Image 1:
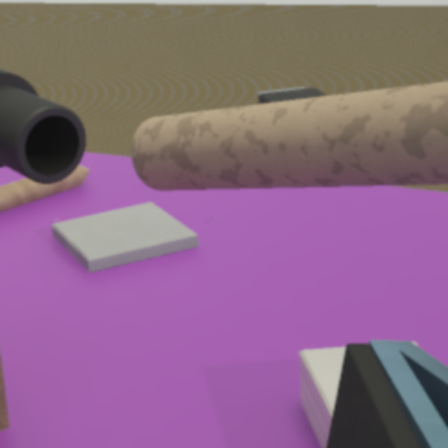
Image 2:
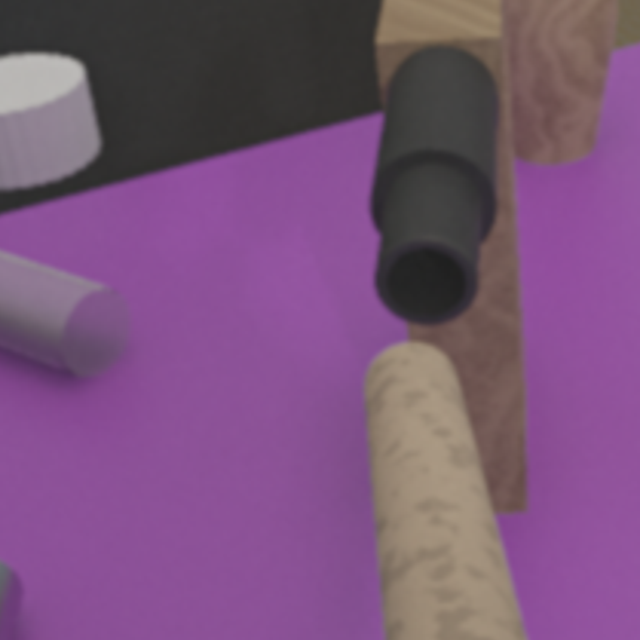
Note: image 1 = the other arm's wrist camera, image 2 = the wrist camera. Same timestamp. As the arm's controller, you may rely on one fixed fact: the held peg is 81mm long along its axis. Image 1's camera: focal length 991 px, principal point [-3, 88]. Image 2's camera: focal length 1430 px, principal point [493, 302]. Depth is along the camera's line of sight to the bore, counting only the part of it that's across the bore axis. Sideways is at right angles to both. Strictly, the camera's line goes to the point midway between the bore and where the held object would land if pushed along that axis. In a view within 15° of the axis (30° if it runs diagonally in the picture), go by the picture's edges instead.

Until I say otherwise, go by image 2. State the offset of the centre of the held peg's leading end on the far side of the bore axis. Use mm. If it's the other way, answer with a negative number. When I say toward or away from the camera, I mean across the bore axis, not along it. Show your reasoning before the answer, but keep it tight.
Image 2: tip at [410, 382], bore at [426, 283]
Image 1: tip at [153, 154], bore at [52, 145]
Let g be the gap along the axis, d the offset away from image 2's camera, and s the offset to the right in image 2
s ≈ -0.7 mm
In image 2 it looks 9.7 mm out along the axis: 0.52 g + 0.85 d = 9.7
In image 1 it looks -4.3 mm across the axis (down is positive): 0.9 d - 0.43 s = -4.3
Solving: g = 27.0 mm, d = -5.1 mm
Final answer: -5.1
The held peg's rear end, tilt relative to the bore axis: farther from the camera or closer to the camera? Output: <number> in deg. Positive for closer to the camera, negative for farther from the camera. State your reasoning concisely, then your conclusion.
If it were straight, the held peg would be seen about 36° from end-on
It's seen about 21° from end-on
Its rear end leans 36 - 21 = 15° closer to the camera, so its tip points farther from the camera
Final answer: +15
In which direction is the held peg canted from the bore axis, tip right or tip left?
left
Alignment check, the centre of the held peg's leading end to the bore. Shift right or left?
right
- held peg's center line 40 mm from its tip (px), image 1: [441, 133]
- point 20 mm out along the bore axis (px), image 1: [125, 179]
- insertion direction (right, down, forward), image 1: [-0.43, -0.17, 0.89]
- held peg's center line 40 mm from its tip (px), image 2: [444, 581]
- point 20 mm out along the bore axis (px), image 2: [417, 385]
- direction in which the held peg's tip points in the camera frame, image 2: [-0.12, -0.29, 0.95]
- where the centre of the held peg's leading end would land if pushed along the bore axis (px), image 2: [423, 243]
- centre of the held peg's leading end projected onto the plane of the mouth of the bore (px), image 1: [49, 111]
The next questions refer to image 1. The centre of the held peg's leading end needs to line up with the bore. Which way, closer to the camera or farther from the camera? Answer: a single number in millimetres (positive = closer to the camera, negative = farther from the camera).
-2.8
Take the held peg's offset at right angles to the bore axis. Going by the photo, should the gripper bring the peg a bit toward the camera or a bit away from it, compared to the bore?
A bit away from the camera, 2.8 mm.
